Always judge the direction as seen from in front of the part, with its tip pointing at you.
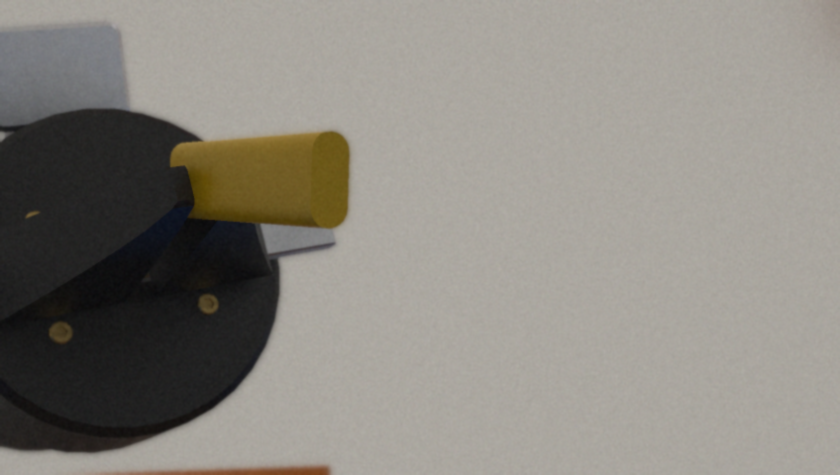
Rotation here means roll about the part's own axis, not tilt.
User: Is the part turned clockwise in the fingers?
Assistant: Yes
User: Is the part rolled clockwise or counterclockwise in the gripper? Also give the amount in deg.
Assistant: Clockwise, 9°
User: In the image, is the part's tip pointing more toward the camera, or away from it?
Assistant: Toward
